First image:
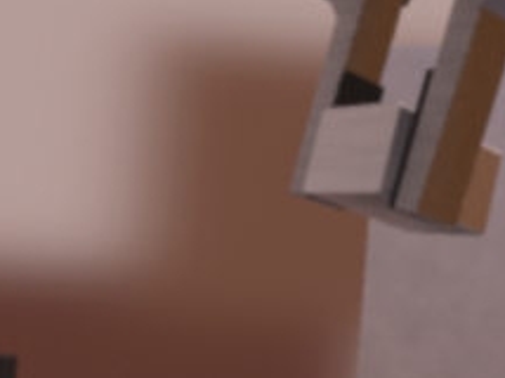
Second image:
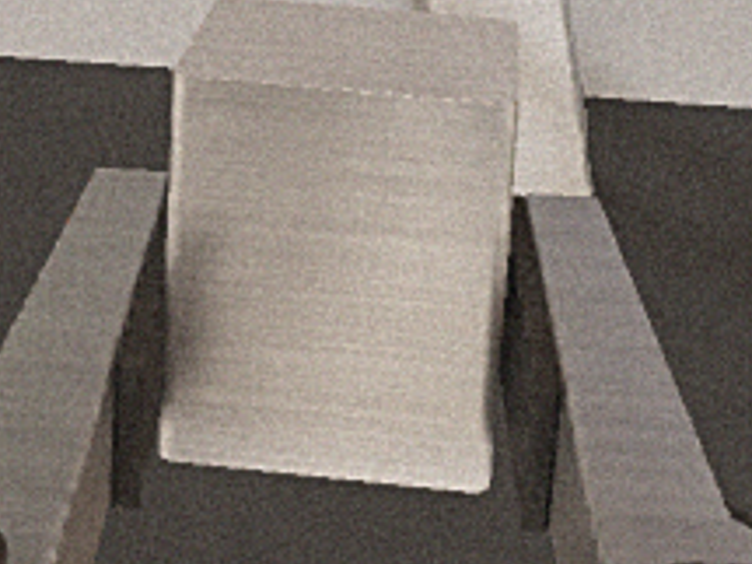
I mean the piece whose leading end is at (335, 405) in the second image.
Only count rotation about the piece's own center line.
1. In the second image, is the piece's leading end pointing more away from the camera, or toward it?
away

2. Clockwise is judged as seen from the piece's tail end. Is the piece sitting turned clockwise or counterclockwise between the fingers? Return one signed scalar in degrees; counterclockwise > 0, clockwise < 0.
-5
